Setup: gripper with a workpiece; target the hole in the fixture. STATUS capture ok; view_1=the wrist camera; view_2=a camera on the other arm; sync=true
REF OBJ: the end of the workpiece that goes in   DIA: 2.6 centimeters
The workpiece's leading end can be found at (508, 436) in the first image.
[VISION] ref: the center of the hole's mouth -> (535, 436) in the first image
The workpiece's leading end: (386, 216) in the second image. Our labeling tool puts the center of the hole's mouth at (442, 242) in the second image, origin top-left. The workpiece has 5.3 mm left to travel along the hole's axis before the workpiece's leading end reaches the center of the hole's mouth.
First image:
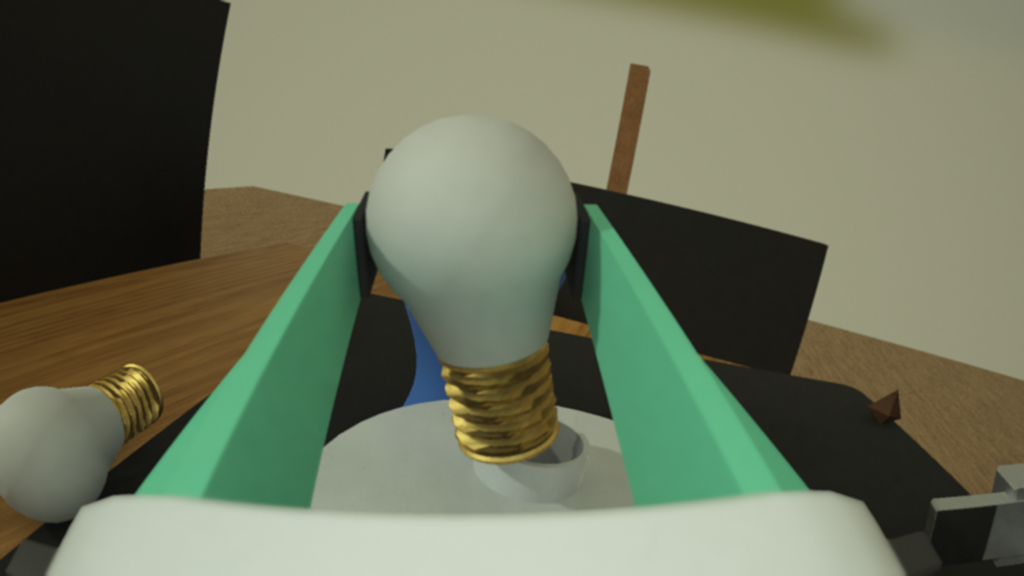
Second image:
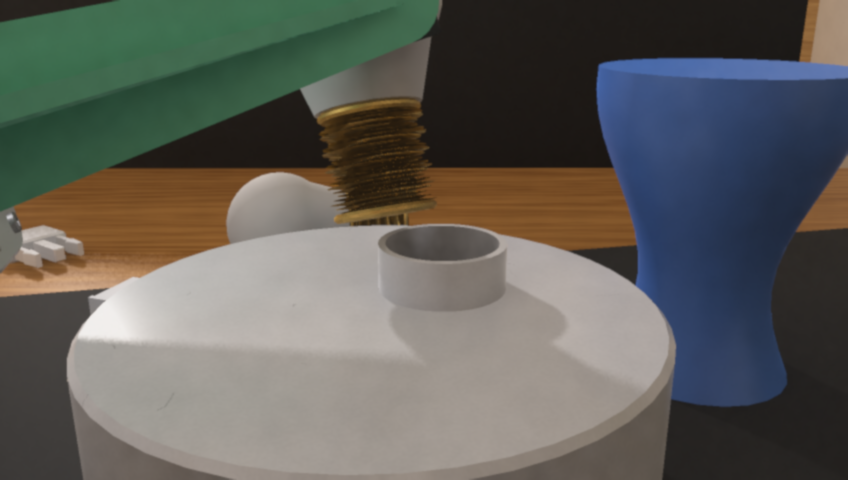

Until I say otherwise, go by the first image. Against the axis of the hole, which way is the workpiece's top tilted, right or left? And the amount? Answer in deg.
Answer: Left, 18 degrees
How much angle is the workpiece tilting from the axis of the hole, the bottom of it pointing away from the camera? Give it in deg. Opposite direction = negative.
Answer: 6
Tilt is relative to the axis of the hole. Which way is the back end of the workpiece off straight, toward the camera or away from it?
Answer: Toward the camera, by 6°.
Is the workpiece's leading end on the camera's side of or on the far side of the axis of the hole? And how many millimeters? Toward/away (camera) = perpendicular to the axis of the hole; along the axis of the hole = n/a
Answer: Camera's side, 12.3 mm
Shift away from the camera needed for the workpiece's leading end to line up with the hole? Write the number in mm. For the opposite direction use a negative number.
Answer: 12.3
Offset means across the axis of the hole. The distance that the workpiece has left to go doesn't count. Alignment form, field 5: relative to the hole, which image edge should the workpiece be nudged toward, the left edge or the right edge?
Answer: Right edge
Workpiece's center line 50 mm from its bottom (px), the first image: (474, 239)
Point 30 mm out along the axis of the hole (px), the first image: (558, 334)
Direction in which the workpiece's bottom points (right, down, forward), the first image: [0.14, 0.94, 0.31]
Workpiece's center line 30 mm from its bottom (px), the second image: (365, 92)
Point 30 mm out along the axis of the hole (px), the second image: (443, 115)
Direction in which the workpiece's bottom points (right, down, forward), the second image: [0.16, 0.99, 0.01]
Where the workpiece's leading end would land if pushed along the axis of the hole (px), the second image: (386, 236)
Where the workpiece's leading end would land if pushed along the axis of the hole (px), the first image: (504, 454)
